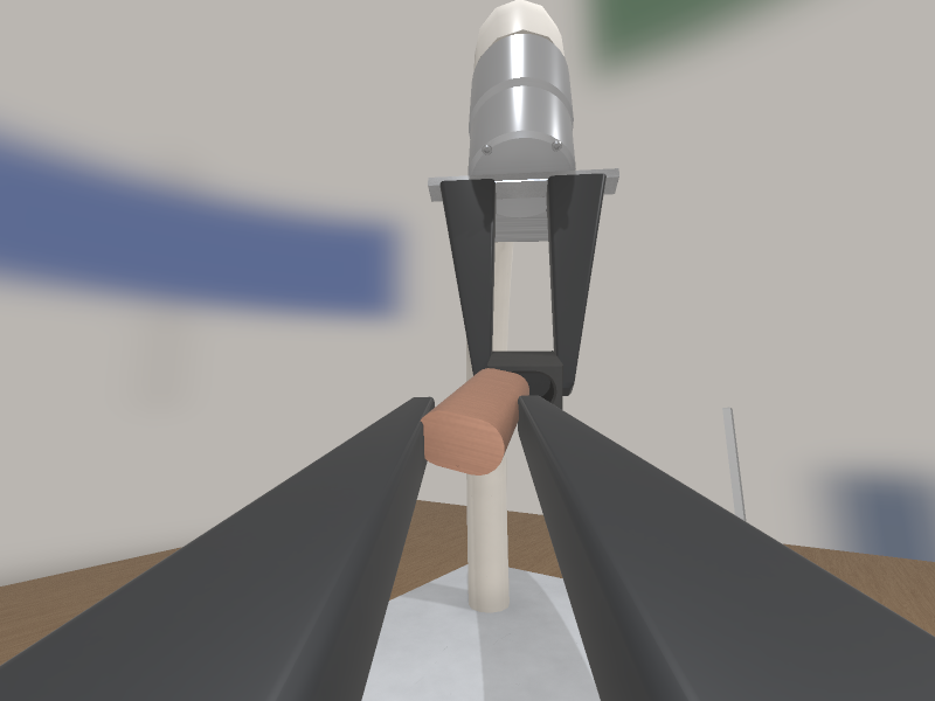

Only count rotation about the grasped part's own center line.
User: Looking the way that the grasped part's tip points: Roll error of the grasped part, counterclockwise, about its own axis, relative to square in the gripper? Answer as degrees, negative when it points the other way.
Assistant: -11
